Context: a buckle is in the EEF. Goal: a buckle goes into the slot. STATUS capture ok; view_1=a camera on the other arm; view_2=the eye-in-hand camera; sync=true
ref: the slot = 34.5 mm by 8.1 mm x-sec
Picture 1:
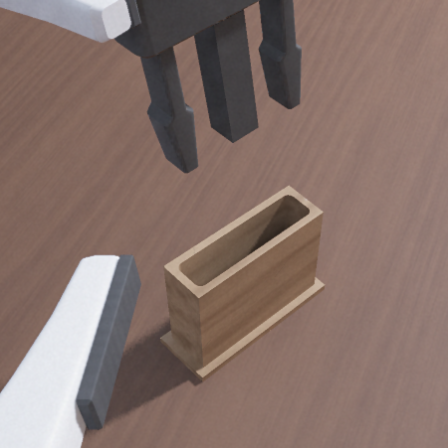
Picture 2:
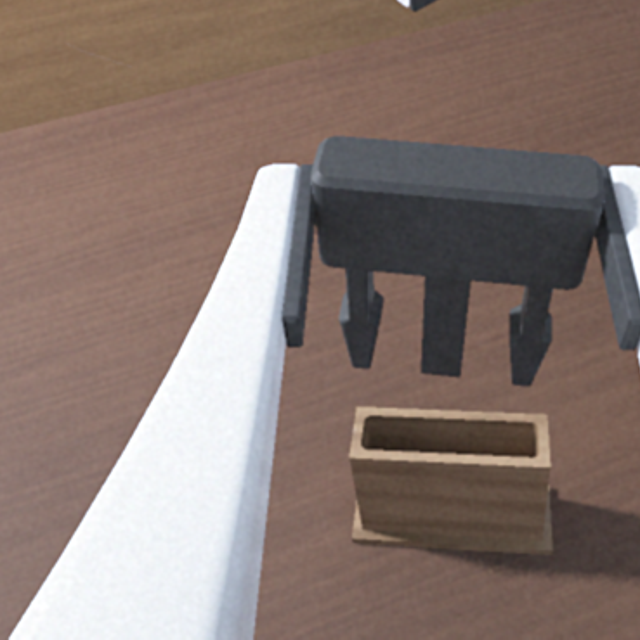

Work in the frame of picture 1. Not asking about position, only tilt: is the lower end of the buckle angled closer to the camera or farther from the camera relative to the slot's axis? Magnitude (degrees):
1° closer
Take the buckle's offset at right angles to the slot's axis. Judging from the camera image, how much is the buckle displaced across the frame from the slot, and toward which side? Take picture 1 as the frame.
2.6 mm toward the left
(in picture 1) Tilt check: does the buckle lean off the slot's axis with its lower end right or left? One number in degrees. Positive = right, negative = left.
7
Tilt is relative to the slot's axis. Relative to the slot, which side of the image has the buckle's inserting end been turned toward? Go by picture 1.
Right
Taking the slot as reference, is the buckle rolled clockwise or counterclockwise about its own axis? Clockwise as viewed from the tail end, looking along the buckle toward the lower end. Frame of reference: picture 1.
clockwise
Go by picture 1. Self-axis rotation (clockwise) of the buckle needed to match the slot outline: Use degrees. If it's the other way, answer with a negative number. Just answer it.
-2
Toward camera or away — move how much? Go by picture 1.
3.6 mm toward the camera.
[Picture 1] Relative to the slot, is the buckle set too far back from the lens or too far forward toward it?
Too far back from the lens, 3.6 mm.
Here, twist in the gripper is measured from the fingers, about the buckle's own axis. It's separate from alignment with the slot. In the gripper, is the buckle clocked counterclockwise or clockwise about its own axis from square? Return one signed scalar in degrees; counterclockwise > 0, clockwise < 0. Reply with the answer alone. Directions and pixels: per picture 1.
-7
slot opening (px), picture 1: (246, 238)
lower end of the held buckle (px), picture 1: (235, 129)
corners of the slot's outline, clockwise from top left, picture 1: (175, 266), (288, 192), (312, 211), (199, 288)
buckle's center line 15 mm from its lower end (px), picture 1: (225, 65)
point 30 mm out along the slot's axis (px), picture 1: (248, 137)
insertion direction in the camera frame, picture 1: [-0.10, 0.60, 0.79]
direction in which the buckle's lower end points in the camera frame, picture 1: [0.02, 0.61, 0.79]
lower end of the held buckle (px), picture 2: (442, 359)
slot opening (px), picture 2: (449, 435)
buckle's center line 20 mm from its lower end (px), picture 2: (447, 286)
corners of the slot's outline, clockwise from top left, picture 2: (364, 414), (538, 422), (540, 458), (359, 449)
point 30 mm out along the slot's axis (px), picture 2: (446, 335)
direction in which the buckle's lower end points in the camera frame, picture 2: [0.01, 0.69, 0.72]
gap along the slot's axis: 28.8 mm
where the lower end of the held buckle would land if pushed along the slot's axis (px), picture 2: (445, 455)
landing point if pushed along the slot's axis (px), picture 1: (235, 226)
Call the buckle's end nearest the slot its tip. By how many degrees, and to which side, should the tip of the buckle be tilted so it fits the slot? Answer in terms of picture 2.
4° to the right
